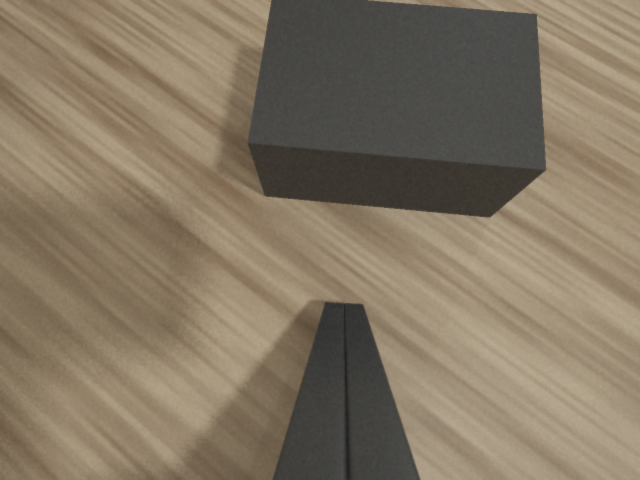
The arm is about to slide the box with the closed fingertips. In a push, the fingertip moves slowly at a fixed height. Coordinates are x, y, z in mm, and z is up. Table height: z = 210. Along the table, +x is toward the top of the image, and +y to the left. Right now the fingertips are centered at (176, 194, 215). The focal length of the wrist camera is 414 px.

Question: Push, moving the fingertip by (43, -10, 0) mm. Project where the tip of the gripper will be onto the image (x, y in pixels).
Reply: (373, 168)

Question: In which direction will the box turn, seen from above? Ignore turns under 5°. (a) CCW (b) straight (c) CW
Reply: b
